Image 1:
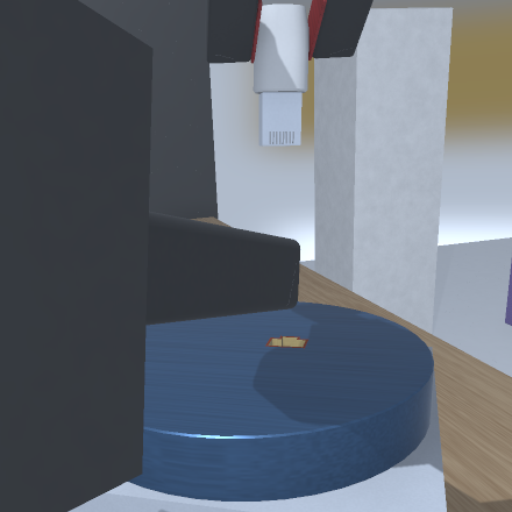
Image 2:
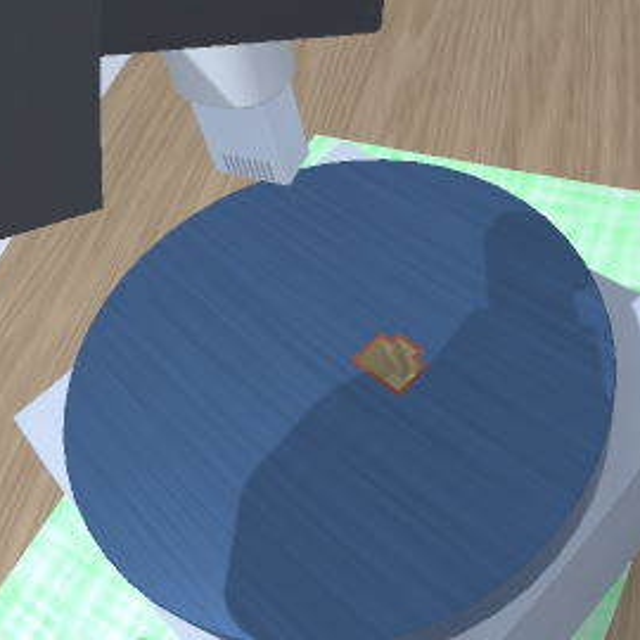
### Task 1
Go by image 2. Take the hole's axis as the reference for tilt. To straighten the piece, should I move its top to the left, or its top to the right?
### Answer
Top to the left
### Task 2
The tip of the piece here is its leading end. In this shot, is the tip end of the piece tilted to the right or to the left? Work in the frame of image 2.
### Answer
It's tilted to the left.
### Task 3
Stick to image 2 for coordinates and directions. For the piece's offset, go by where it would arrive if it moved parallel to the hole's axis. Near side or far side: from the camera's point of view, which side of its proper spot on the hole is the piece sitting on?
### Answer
Near side
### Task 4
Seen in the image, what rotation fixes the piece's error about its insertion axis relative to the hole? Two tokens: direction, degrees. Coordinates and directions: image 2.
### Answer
clockwise 21.8
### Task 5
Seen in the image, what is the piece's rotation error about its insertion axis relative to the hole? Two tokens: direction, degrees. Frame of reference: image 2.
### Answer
anticlockwise 21.8
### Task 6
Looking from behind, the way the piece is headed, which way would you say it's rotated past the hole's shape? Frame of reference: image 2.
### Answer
Counterclockwise.
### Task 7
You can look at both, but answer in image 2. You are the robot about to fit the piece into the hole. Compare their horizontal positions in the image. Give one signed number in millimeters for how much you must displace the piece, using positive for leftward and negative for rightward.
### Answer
-6.8 mm
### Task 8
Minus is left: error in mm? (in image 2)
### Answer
-6.8 mm
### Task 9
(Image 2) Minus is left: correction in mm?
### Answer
6.8 mm
